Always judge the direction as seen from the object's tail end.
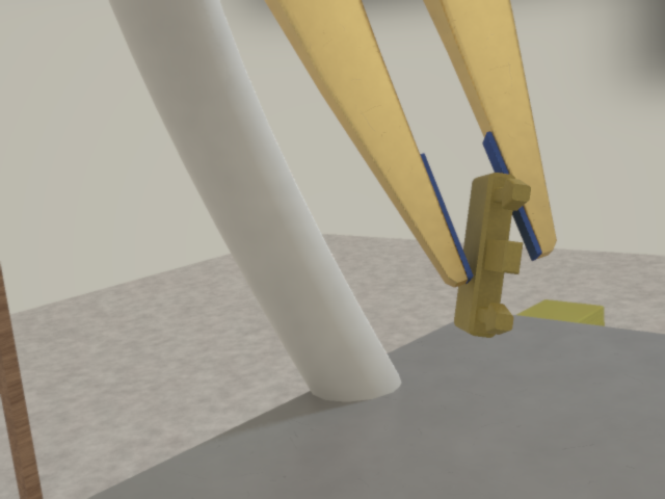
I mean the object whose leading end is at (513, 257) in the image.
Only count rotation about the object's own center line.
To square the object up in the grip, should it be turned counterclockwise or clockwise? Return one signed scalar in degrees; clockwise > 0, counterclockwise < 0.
26
